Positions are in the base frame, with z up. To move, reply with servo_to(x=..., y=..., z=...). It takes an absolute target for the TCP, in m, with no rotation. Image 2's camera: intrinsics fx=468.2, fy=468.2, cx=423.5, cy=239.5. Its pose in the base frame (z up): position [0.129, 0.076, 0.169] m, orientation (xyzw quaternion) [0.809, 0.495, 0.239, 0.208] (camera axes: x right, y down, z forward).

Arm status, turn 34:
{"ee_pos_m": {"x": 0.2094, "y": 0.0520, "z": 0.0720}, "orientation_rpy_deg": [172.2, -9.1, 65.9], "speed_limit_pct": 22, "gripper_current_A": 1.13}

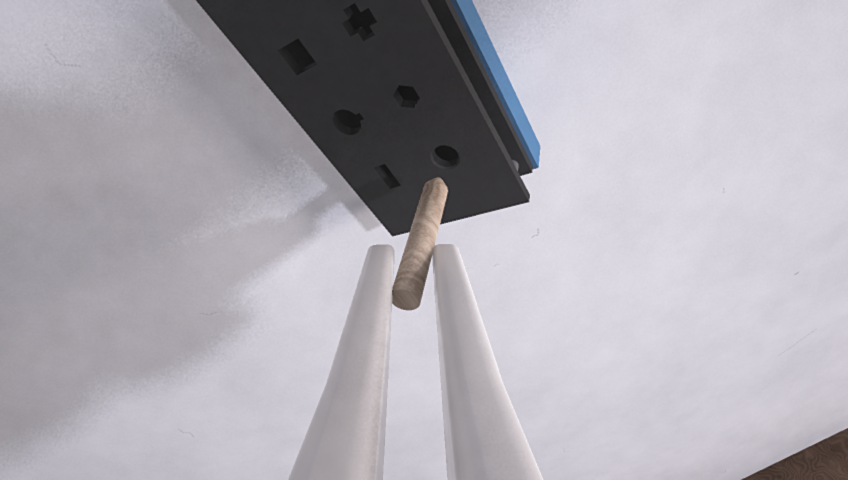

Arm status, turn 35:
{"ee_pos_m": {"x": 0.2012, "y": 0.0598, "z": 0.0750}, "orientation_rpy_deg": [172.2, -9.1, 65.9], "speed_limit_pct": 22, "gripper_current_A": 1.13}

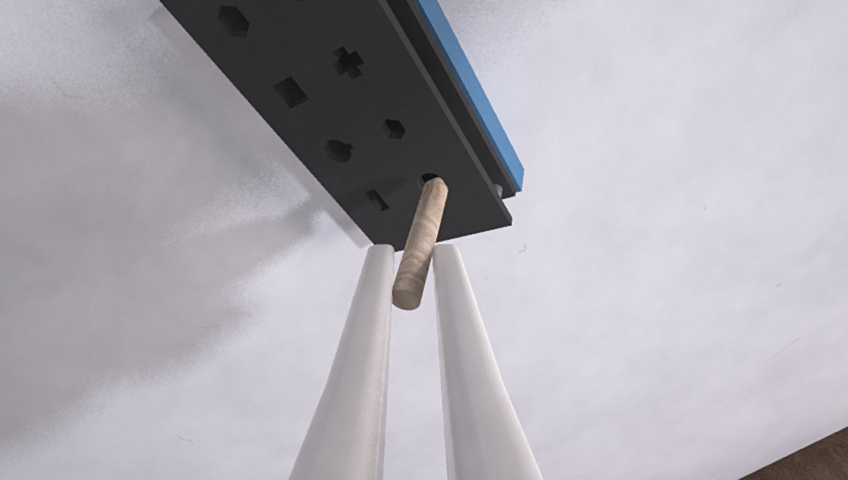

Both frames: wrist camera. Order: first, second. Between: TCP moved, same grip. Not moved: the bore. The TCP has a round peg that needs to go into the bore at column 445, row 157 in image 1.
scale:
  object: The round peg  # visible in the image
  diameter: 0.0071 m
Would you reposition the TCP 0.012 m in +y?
servo_to(x=0.2012, y=0.0718, z=0.0750)
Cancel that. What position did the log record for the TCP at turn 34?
{"x": 0.2094, "y": 0.0520, "z": 0.0720}
